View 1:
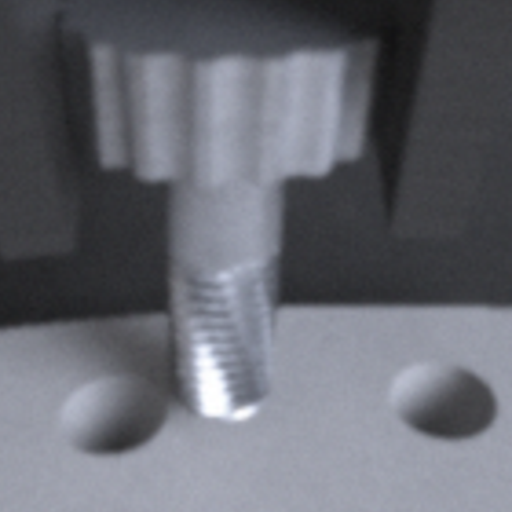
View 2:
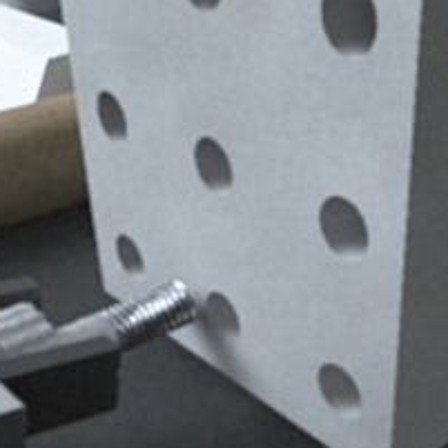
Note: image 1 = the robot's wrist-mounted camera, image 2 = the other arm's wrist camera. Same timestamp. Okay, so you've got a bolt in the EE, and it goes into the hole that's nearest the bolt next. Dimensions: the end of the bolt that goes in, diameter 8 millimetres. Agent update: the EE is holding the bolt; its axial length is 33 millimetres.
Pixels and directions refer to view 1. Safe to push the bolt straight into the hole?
Not yet. Tilt the bolt's back end 2.4° to the left, pivoting on its tip. Move the bolt 8.9 mm to the left. Then guide it straight in.
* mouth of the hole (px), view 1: [113, 414]
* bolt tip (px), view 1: [221, 388]
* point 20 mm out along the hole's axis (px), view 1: [75, 213]
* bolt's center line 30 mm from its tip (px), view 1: [227, 44]
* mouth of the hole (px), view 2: [222, 316]
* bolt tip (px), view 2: [183, 302]
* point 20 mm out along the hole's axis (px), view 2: [120, 367]
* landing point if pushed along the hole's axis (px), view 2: [190, 299]
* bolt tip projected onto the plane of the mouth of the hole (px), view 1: [222, 400]

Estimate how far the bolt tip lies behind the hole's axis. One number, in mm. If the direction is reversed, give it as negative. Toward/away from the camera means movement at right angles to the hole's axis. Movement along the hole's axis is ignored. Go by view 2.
7.3
